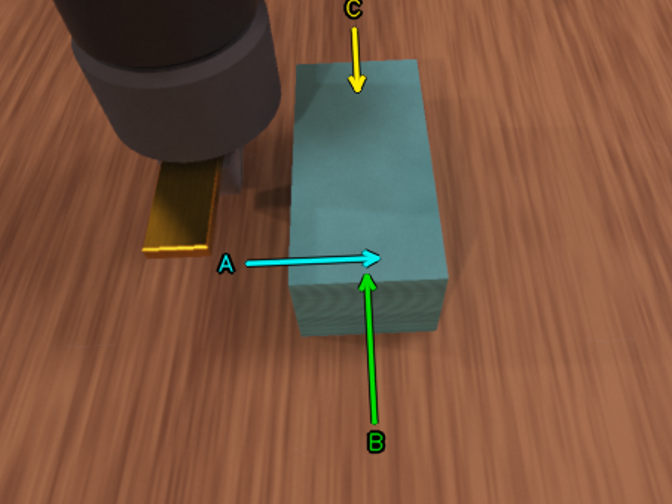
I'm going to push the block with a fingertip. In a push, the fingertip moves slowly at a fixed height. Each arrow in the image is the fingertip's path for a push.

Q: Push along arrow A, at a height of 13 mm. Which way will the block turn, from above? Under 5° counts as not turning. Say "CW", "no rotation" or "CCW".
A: CCW
